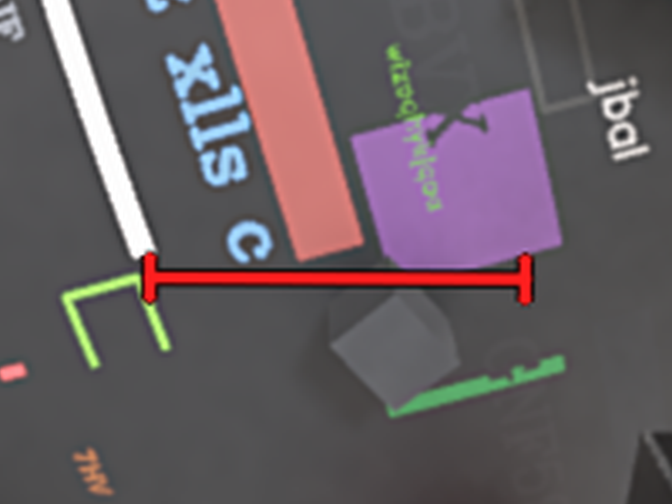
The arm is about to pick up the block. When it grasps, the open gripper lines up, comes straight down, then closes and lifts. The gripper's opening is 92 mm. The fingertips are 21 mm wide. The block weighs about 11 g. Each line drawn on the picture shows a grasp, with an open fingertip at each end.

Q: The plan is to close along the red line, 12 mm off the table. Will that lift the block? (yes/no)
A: no
